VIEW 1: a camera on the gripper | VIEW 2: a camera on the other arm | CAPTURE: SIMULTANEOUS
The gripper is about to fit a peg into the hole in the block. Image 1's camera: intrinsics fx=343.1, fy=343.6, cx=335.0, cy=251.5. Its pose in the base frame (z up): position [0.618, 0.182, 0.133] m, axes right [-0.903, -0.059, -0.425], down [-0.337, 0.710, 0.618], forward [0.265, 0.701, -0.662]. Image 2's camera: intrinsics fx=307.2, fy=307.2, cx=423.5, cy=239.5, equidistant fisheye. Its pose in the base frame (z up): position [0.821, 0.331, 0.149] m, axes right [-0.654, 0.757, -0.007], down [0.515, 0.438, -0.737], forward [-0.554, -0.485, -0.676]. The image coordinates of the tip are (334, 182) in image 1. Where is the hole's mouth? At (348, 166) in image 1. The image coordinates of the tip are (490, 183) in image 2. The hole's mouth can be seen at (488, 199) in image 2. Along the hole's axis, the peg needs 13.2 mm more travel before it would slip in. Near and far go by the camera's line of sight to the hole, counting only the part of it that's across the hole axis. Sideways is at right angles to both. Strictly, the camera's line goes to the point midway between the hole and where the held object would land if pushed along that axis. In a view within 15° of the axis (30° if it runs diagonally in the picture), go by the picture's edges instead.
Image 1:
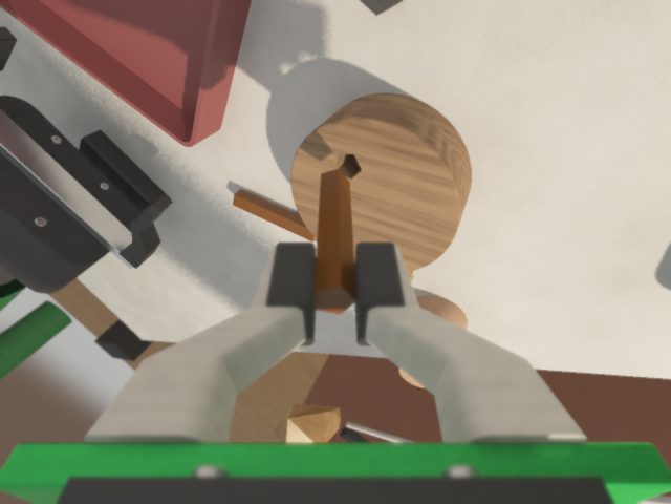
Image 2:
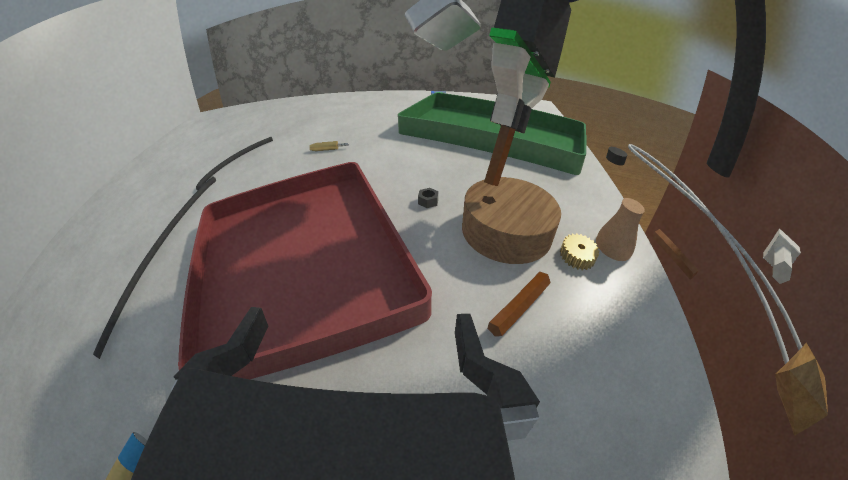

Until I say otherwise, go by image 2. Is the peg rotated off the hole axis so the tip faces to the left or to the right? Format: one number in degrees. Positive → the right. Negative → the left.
-10
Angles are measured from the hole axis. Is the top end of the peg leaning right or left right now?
Right
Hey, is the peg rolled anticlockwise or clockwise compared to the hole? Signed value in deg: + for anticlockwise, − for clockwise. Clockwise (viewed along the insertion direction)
4
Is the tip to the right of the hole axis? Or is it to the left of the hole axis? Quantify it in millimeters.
0 mm
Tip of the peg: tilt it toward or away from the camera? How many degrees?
Away, 23°
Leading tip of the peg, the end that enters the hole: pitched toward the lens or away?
Toward the lens
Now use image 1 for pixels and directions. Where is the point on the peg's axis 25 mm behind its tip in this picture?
(333, 227)
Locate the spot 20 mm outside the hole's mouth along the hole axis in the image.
(324, 193)
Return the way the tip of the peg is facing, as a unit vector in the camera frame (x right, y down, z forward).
[0.00, -0.68, 0.73]
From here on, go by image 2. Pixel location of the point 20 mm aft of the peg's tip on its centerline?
(499, 155)
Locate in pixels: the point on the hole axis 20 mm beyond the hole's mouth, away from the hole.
(492, 175)
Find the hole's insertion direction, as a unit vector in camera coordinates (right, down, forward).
[0.01, 0.74, 0.68]
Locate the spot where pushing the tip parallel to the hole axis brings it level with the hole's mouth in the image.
(488, 199)
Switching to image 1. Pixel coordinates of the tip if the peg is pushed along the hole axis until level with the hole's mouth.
(349, 164)
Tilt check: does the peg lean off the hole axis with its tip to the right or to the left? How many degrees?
20° left
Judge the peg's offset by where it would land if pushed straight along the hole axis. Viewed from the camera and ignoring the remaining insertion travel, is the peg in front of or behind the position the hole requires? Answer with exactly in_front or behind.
in_front
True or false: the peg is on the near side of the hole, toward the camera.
True
